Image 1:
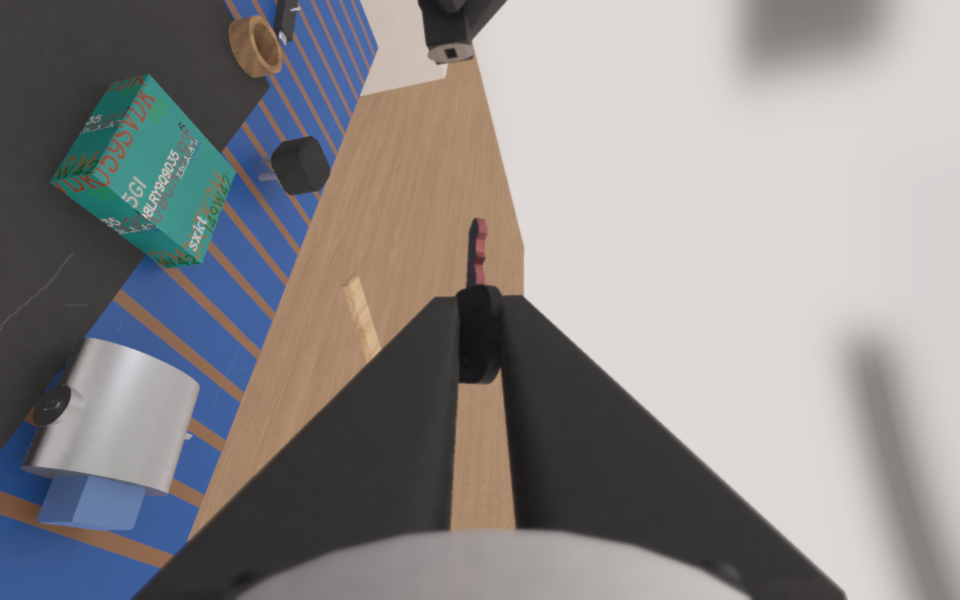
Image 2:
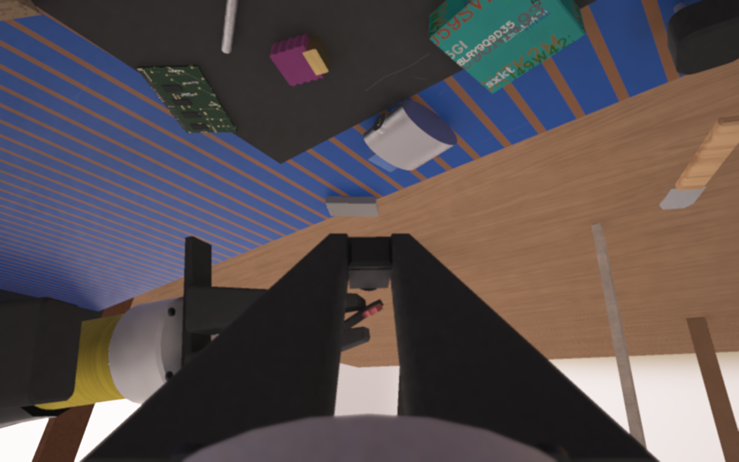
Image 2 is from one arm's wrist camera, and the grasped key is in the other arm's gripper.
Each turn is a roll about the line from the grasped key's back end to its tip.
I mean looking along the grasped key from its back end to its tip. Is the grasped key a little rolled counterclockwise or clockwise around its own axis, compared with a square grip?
clockwise

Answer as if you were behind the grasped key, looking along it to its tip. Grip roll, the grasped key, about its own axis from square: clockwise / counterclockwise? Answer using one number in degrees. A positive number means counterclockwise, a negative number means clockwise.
-27.7
